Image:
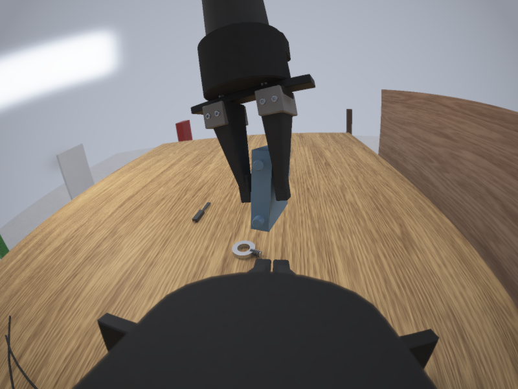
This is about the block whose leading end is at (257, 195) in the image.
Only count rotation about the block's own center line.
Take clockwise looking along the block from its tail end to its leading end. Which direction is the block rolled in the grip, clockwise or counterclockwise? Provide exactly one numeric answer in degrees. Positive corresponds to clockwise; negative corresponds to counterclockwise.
-12
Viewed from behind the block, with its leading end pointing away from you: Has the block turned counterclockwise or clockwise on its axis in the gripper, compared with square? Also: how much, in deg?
Counterclockwise, 12 degrees
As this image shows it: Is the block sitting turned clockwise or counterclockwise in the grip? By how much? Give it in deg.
Clockwise, 12 degrees
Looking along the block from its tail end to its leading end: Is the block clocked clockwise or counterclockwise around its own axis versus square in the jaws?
Counterclockwise
